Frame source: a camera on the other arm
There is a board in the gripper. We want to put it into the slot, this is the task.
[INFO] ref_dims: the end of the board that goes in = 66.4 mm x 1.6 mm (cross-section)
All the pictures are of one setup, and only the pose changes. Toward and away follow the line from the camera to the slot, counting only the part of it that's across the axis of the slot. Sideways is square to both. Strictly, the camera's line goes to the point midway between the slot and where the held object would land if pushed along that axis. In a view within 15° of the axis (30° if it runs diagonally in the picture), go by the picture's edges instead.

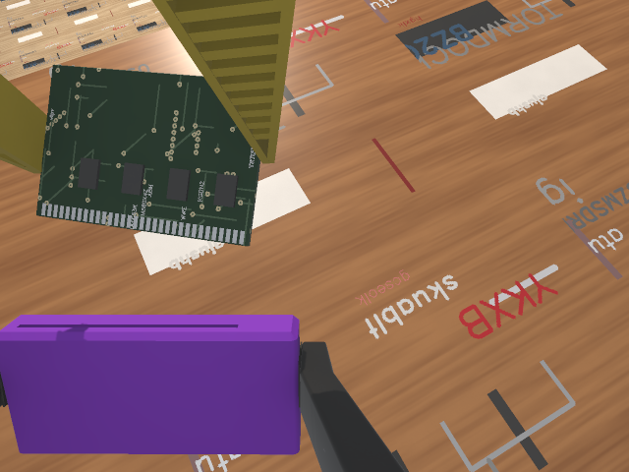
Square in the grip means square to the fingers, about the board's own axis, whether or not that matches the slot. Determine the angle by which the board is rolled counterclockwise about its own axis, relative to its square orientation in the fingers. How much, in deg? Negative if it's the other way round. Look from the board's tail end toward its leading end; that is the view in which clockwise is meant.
2
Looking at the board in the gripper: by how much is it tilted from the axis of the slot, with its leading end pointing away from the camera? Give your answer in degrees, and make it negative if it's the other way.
-11
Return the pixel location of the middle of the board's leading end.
(138, 230)
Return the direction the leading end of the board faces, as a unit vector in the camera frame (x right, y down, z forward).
[-0.13, 0.99, 0.03]

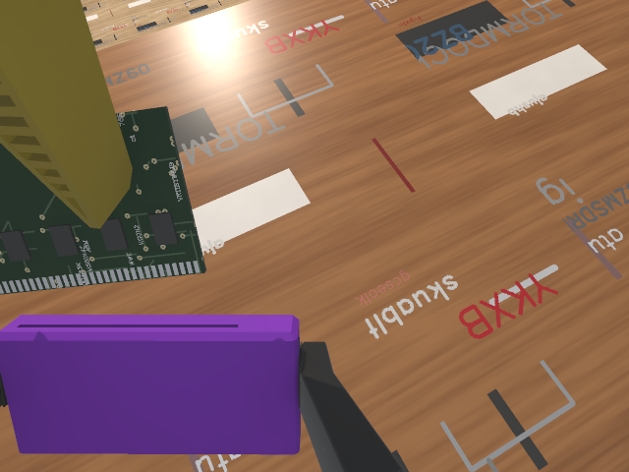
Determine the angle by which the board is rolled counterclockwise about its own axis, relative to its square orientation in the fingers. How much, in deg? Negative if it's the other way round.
21
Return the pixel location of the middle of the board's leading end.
(92, 284)
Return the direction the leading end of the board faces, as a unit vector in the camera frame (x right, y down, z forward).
[0.14, 0.93, 0.35]

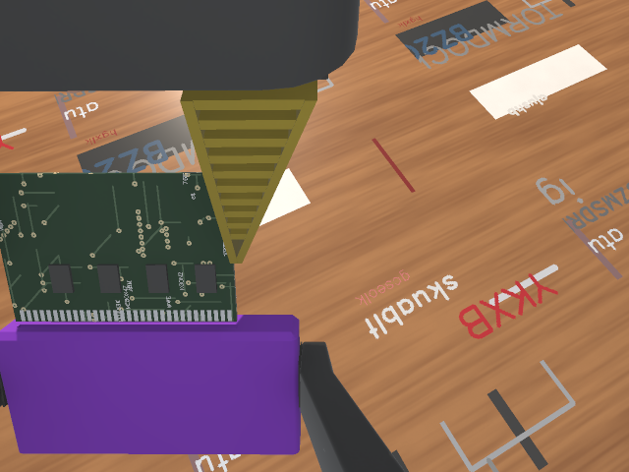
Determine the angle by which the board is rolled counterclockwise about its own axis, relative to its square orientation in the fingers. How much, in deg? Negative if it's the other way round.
0
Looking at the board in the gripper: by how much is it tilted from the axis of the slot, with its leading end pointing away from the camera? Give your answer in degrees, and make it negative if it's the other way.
0
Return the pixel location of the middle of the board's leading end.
(127, 320)
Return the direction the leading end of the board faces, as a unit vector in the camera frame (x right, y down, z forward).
[0.00, 0.95, 0.30]

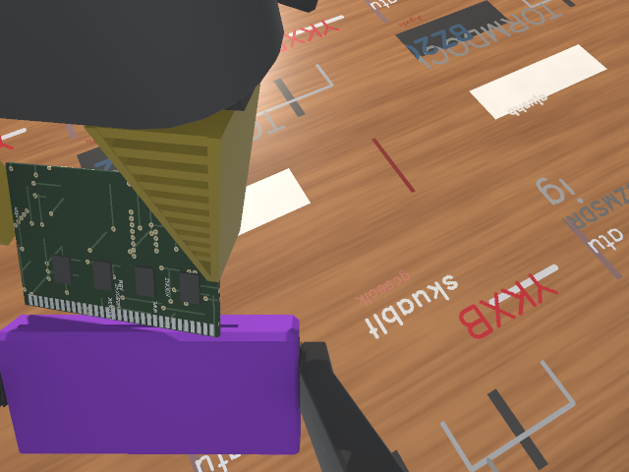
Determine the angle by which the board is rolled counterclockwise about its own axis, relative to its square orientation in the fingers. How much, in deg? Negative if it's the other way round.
2
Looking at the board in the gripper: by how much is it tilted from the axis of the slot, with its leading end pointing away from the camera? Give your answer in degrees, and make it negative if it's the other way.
0
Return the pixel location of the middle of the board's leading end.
(118, 319)
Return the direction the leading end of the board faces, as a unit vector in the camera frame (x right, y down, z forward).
[-0.04, 0.96, 0.27]

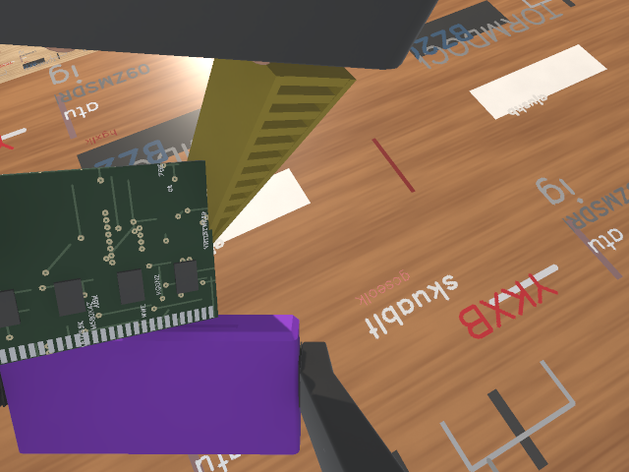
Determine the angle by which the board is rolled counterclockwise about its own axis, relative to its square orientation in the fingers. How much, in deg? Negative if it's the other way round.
-17
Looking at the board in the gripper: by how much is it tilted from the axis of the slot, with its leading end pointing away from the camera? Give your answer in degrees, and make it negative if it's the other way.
0
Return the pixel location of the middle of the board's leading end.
(91, 344)
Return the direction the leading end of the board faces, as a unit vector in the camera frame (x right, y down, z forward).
[0.00, 0.95, 0.30]

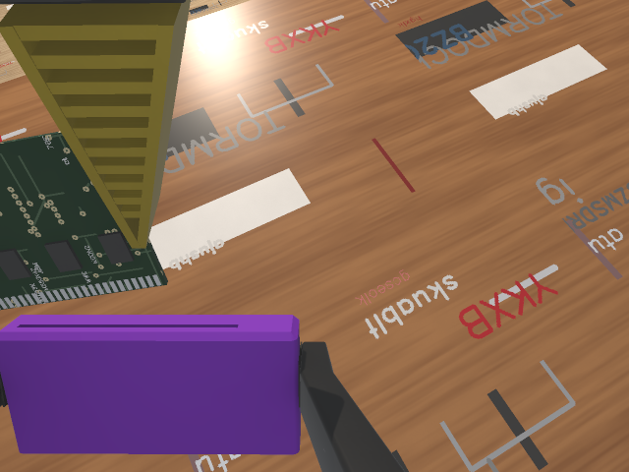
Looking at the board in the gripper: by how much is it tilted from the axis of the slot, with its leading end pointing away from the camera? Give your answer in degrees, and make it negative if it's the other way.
10
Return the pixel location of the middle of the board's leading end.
(51, 301)
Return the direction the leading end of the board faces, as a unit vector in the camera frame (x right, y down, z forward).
[0.17, 0.82, 0.55]

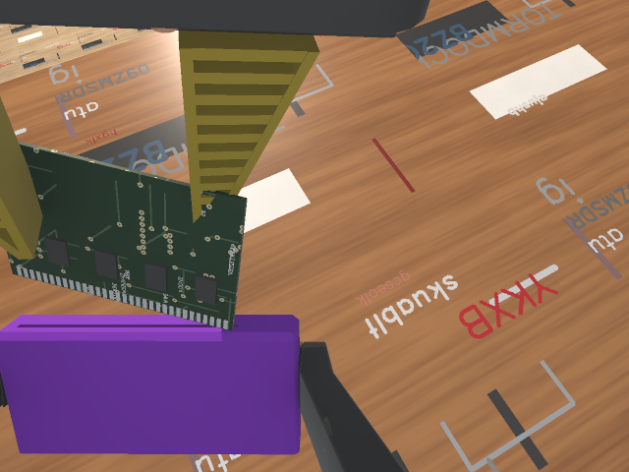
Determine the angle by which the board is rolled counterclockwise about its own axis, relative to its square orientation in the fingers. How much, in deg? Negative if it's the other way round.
-23
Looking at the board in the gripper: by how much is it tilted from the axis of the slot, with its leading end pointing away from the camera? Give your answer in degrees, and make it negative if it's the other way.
21
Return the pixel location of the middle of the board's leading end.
(122, 301)
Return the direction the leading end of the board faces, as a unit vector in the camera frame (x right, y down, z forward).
[-0.17, 0.79, 0.59]

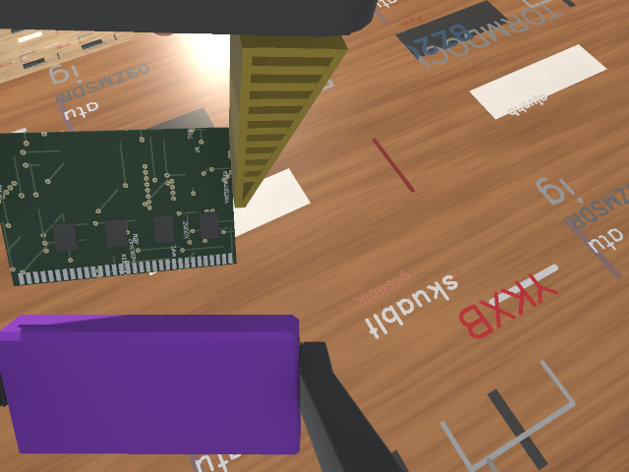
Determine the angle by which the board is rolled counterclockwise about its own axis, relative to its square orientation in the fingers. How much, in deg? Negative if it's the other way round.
0
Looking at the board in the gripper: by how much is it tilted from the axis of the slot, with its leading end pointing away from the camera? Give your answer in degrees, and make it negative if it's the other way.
0
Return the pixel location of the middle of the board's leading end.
(131, 273)
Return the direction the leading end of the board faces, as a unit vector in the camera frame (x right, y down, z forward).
[0.00, 0.95, 0.30]
